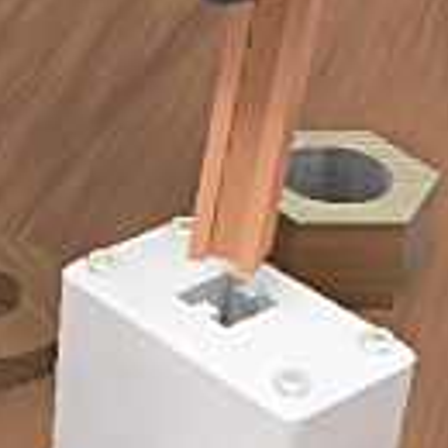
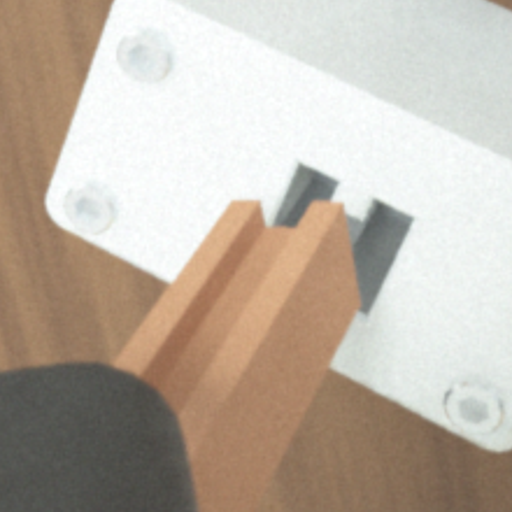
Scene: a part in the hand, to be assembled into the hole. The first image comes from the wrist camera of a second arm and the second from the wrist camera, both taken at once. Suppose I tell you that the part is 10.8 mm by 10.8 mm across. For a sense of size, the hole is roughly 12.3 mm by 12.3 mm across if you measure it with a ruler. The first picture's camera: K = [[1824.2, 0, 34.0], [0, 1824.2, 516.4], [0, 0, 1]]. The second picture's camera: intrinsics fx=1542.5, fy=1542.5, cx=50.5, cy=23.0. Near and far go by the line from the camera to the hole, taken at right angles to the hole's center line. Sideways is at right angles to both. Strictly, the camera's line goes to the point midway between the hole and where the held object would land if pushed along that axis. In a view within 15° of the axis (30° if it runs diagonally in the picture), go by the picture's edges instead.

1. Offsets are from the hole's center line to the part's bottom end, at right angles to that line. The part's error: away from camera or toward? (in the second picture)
Toward the camera.
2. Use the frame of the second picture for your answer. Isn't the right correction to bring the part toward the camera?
No
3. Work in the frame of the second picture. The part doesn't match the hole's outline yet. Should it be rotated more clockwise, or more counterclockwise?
It should be rotated more clockwise.
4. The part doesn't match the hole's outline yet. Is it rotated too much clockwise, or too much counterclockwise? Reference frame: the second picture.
It's rotated too much counterclockwise.
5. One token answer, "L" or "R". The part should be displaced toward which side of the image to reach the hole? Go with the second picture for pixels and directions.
R
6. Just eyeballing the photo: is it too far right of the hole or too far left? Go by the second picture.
It's too far left.
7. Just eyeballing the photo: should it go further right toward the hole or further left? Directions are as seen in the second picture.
It should go further right.
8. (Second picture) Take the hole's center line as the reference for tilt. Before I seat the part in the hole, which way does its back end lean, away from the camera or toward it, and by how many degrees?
Away from the camera, by 5 degrees.
